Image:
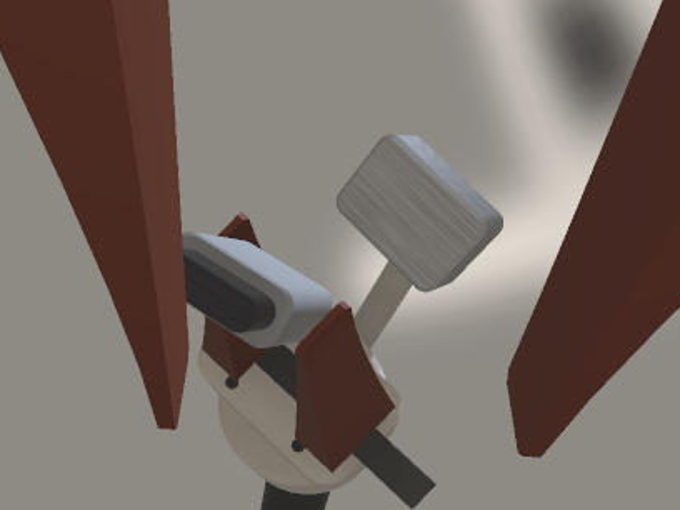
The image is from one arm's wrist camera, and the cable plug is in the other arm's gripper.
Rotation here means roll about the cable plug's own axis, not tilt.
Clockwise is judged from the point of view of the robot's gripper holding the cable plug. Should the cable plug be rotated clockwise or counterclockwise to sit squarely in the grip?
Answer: Counterclockwise

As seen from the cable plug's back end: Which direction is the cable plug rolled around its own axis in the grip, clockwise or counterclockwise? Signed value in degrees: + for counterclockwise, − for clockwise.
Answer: -10
